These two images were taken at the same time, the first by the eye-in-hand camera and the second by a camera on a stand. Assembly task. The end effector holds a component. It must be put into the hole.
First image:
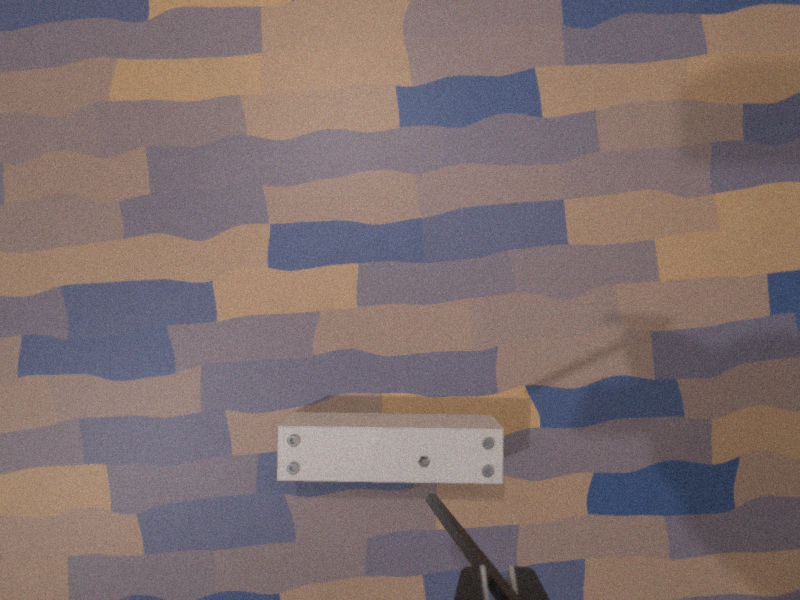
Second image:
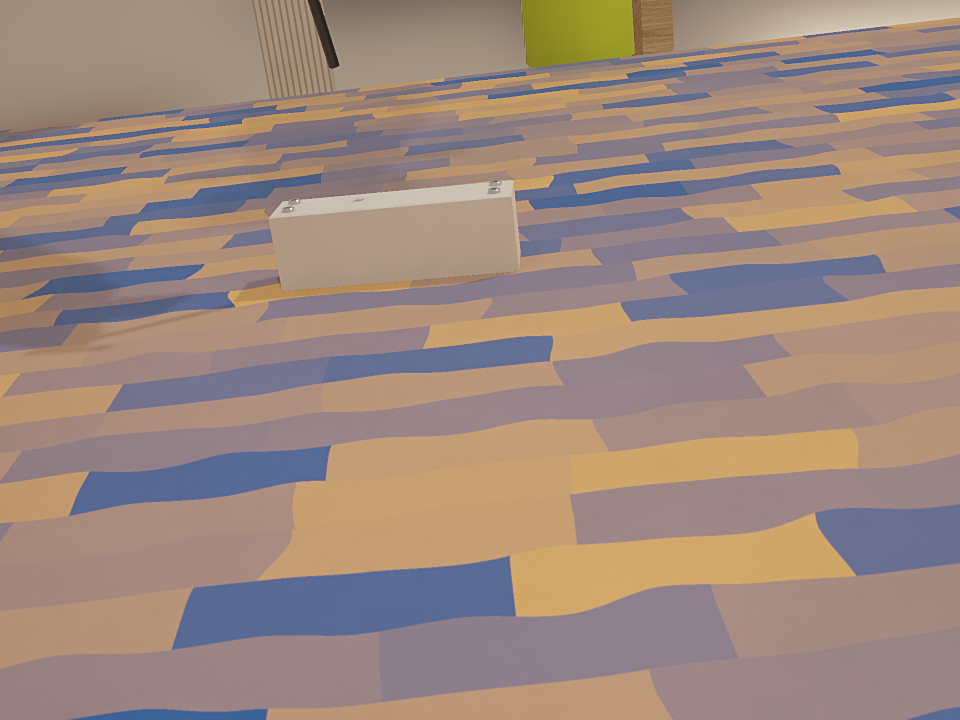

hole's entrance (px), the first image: (424, 462)
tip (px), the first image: (431, 499)
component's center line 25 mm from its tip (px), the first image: (453, 528)
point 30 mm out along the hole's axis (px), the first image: (428, 492)
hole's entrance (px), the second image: (357, 199)
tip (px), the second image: (334, 67)
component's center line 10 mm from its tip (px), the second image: (324, 34)
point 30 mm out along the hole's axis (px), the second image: (342, 105)
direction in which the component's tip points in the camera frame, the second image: [0.25, 0.85, 0.47]
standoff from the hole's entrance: 42.2 mm
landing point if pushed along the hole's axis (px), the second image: (355, 201)
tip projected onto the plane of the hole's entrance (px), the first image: (425, 454)
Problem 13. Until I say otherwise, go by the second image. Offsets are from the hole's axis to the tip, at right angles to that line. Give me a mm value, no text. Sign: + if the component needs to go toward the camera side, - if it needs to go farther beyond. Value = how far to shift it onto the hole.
-2.3
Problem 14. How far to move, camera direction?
2.3 mm away from the camera.
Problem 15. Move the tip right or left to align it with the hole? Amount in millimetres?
0.6 mm right
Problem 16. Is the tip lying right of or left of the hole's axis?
left
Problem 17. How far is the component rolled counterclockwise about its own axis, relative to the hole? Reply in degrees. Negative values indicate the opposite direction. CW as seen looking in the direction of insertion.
0.8
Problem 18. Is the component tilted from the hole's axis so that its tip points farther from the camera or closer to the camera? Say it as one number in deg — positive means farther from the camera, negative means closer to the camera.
4.3
